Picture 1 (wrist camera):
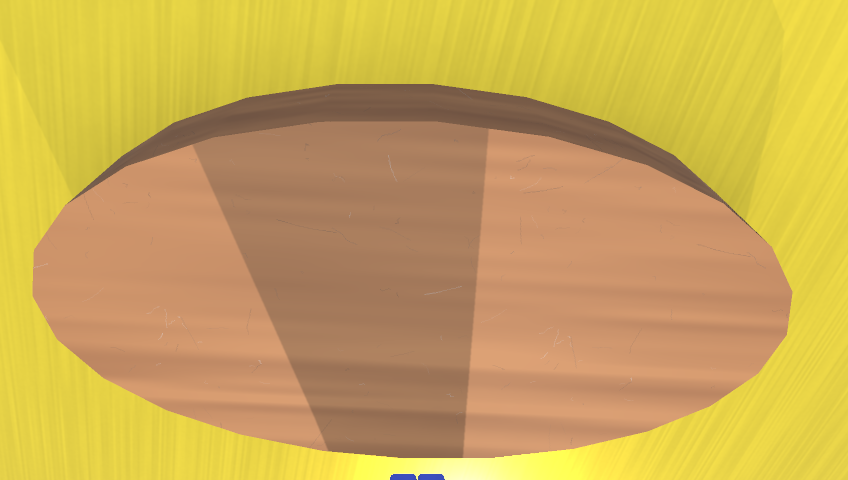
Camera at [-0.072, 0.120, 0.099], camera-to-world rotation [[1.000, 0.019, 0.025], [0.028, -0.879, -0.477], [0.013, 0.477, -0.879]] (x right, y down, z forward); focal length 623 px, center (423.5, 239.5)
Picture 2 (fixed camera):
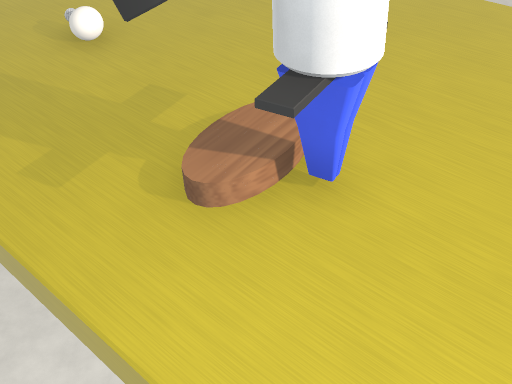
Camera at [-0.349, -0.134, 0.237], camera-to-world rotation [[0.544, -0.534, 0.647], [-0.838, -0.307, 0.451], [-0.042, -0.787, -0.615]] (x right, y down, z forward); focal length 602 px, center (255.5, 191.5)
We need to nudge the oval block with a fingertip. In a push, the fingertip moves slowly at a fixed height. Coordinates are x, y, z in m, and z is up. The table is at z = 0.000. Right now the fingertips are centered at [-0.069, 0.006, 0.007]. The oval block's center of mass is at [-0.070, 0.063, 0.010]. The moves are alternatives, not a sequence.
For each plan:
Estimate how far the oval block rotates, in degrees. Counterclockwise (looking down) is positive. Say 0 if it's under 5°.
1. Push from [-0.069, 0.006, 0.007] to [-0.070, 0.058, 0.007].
0
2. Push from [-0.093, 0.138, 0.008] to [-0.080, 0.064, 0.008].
13
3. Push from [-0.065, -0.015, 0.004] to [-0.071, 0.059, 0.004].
0
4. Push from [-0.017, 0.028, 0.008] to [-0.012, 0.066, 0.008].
22
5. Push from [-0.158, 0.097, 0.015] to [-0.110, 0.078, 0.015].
0
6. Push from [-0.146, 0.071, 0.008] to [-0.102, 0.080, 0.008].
-9
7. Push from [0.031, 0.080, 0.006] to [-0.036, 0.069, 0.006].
0
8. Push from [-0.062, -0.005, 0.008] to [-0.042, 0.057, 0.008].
31
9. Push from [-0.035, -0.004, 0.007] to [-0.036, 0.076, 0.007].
41
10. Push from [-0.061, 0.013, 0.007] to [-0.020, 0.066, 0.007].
31
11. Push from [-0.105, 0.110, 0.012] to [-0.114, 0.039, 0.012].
42
